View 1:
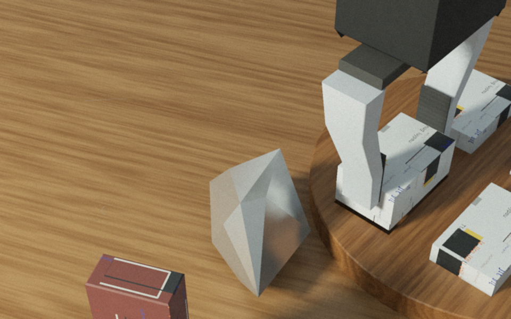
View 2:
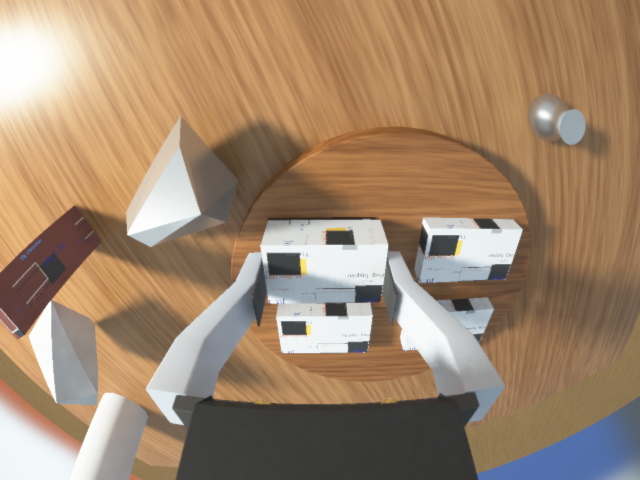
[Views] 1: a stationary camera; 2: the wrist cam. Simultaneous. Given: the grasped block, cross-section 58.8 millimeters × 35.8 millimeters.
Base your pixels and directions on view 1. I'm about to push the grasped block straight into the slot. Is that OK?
Yes. It's lined up and straight, so guide it straight in.
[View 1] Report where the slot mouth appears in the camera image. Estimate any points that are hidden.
(392, 188)
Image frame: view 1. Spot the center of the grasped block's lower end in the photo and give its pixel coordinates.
(392, 185)
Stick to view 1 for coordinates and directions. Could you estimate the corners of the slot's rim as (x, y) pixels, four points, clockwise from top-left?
(333, 202), (395, 147), (448, 176), (388, 235)
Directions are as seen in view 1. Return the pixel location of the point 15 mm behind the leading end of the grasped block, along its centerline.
(396, 165)
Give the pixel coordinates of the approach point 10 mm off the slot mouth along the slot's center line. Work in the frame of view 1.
(394, 176)
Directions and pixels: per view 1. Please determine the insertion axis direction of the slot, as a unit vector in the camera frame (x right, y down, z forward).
[0.00, 0.73, 0.68]
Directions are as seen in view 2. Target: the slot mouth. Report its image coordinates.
(323, 246)
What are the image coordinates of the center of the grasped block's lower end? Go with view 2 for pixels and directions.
(324, 248)
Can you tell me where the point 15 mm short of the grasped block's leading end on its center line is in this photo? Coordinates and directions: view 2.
(324, 264)
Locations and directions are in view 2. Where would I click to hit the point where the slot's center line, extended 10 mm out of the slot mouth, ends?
(323, 256)
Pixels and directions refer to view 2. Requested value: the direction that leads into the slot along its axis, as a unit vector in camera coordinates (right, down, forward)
[-0.01, -0.54, 0.84]
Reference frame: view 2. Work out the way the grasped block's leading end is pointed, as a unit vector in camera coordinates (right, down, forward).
[-0.01, -0.54, 0.84]
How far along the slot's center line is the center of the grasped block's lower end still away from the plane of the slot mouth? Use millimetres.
2.5 mm
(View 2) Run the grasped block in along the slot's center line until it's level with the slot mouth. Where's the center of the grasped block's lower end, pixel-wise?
(324, 246)
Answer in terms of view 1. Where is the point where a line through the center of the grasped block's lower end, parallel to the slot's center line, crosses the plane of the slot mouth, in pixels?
(392, 188)
